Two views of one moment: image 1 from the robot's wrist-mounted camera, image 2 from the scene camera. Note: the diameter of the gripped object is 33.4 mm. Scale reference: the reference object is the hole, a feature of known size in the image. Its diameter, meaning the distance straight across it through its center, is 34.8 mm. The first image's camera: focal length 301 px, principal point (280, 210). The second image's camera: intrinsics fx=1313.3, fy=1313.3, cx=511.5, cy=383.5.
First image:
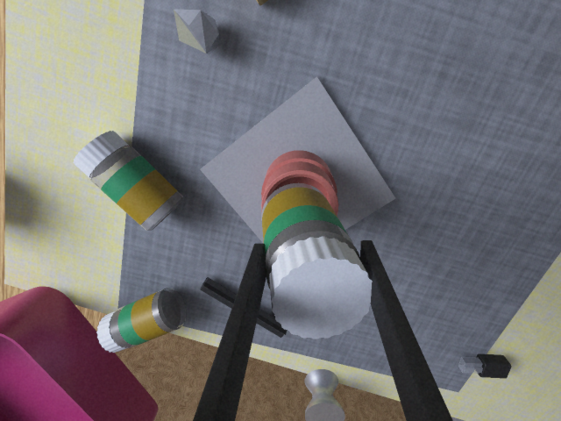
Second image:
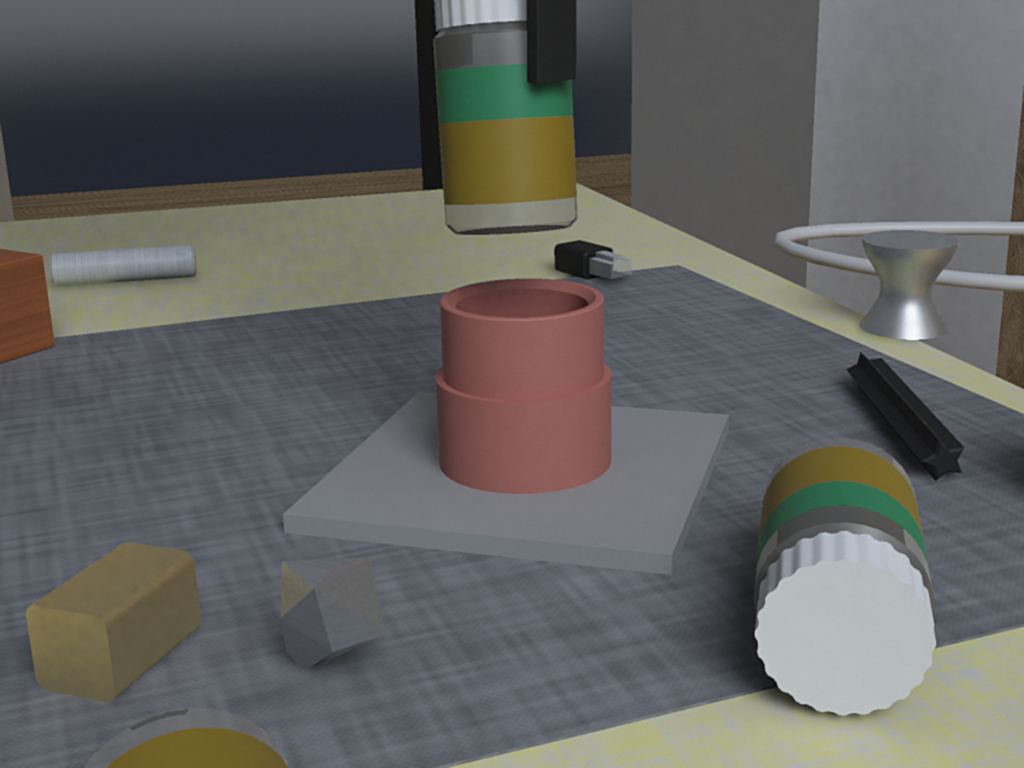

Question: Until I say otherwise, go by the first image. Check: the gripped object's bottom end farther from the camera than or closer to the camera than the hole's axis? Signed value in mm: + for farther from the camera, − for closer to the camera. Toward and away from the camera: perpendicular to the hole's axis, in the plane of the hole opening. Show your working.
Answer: The first image: leading end at (295, 213), hole at (299, 208)
The second image: leading end at (512, 229), hole at (521, 297)
Let g be the gap along the axis, d the offset away from the first image's camera, and s the offset to the right in the first image
s ≈ -2.3 mm
In the first image it looks 2.7 mm out along the axis: 0.37 g + 0.93 d + 0.02 s = 2.7
In the second image it looks 17.1 mm out along the axis: 0.97 g + 0.16 d + 0.19 s = 17.1
Solving: g = 18.8 mm, d = -4.5 mm
=> -4.5
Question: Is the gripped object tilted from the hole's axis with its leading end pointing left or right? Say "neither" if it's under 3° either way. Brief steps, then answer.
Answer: Leading end at (295, 213)
50 mm back along its center line: (315, 277)
If it were straight, that would be at (296, 271)
The difference has a component of 19.0 px right
At about 2.97 px/mm, that's 19.0 / 2.97 = 6.4 mm
Its back end leans asin(6.4 / 50) = 7° that way, so its leading end points left
=> Left
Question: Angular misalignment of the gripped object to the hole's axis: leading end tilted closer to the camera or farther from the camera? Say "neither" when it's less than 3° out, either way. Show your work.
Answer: If it were straight, the gripped object would be seen about 23° from end-on
It's seen about 27° from end-on
Its back end leans 27 - 23 = 4° farther from the camera, so its leading end points closer to the camera
=> Closer
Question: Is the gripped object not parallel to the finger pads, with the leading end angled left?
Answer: Yes
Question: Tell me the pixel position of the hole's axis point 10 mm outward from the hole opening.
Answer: (300, 215)
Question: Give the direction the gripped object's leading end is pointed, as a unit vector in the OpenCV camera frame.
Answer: [-0.09, -0.42, 0.90]
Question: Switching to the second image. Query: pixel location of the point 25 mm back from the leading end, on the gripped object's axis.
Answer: (506, 129)
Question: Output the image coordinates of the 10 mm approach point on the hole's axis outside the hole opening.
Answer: (520, 260)
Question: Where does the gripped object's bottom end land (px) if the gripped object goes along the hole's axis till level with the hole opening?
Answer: (514, 302)
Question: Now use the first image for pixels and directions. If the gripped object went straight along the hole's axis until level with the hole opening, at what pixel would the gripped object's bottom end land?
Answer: (295, 200)
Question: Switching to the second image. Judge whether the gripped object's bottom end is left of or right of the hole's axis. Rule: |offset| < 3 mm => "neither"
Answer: neither
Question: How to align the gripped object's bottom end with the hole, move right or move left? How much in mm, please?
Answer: 2.0 mm right
